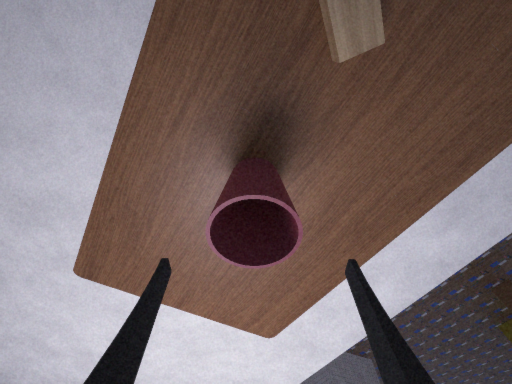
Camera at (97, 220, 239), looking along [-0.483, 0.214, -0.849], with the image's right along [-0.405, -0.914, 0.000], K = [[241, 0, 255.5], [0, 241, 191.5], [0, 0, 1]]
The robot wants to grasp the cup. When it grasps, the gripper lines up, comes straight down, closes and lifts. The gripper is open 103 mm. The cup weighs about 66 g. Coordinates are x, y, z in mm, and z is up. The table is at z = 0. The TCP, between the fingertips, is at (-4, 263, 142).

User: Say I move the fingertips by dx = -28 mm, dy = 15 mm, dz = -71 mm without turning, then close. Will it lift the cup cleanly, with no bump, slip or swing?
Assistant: Yes

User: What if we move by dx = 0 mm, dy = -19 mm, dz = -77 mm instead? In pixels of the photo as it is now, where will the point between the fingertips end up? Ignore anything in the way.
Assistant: (278, 186)

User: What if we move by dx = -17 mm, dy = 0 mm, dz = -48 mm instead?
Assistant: (266, 230)
